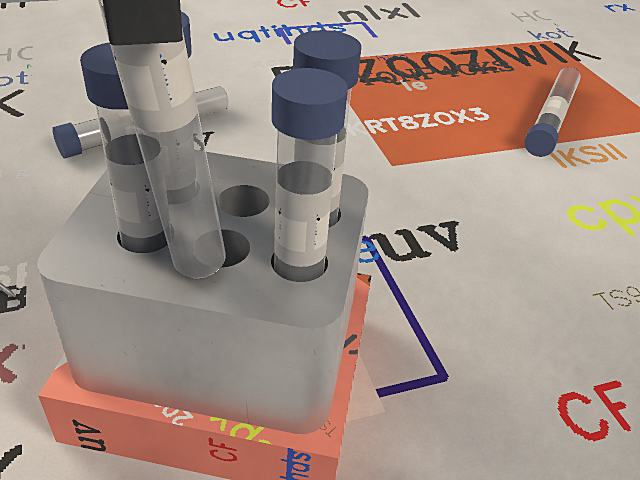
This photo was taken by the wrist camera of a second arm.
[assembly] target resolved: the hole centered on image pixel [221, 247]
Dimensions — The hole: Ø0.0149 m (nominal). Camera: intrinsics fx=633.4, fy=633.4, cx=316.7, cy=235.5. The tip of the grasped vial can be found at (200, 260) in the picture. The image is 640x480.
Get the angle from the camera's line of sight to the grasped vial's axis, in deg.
43.1

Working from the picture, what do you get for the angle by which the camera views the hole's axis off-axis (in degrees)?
47.8

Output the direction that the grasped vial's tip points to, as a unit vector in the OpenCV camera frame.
[0.03, 0.69, 0.72]

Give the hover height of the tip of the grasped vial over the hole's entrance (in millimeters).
2.0

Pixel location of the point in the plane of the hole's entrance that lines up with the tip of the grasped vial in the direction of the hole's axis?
(200, 266)

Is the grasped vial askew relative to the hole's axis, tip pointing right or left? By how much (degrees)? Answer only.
5.8° right

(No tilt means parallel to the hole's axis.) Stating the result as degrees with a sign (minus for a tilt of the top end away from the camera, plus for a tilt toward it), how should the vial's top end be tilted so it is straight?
-4.2°

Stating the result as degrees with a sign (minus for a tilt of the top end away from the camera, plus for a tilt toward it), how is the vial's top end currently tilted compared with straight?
+4.2°

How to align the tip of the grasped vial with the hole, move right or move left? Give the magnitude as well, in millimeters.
5.7 mm right

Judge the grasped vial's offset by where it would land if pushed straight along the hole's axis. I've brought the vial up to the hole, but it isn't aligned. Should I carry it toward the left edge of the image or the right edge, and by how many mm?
The right edge, 5.7 mm

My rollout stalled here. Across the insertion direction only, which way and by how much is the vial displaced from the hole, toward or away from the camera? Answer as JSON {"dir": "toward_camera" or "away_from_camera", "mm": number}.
{"dir": "toward_camera", "mm": 6.4}

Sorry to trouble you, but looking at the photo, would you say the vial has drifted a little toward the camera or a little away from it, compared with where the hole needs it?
toward
